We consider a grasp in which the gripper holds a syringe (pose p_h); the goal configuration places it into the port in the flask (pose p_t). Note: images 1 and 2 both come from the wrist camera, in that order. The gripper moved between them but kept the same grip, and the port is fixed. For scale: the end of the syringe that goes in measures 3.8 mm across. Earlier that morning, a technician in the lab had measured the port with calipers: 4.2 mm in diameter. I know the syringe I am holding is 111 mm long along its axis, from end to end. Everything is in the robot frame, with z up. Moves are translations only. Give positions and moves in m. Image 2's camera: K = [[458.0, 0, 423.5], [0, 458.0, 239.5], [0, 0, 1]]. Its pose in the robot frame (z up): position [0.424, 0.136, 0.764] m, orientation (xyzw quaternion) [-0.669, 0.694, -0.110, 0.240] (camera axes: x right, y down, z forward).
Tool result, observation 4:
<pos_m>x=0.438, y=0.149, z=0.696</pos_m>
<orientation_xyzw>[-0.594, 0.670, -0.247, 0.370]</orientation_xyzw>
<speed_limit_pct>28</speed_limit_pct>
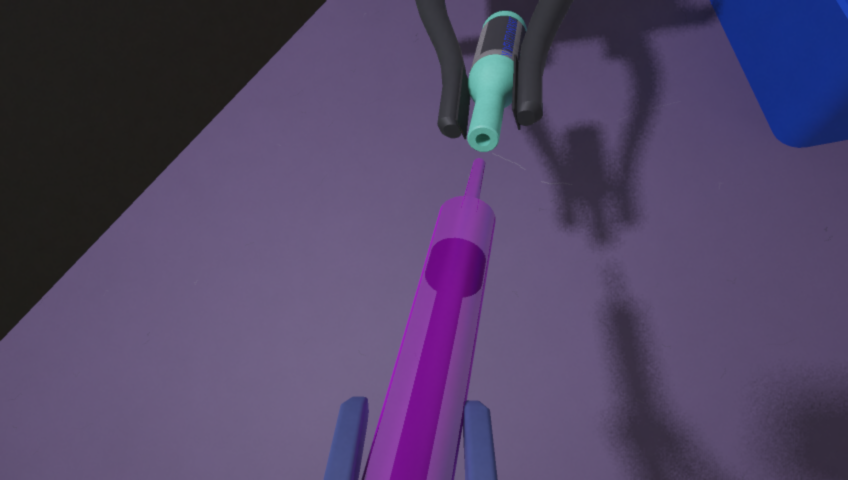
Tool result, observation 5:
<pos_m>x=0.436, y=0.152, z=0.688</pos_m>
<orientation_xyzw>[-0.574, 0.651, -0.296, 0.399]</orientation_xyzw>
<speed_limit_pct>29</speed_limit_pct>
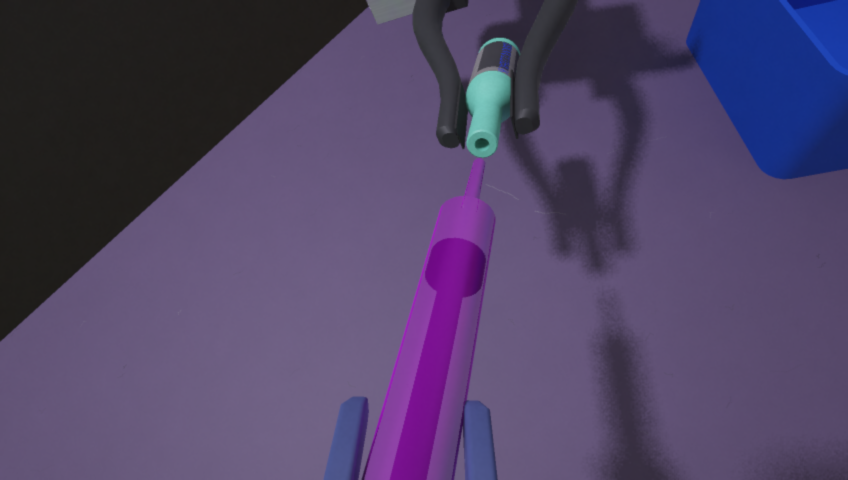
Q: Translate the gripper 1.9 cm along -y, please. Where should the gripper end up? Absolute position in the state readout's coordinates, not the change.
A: x=0.436, y=0.133, z=0.688
